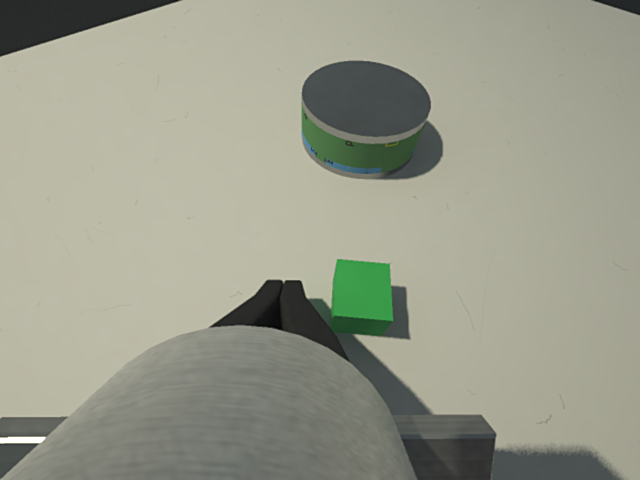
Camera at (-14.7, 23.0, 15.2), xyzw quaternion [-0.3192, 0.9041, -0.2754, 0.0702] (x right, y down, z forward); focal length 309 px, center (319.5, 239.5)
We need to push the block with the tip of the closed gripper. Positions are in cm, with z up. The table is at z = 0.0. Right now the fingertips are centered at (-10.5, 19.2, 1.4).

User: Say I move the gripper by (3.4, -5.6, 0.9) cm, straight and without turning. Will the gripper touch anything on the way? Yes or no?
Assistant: No

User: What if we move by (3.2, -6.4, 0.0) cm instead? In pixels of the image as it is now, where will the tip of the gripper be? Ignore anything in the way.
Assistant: (315, 188)
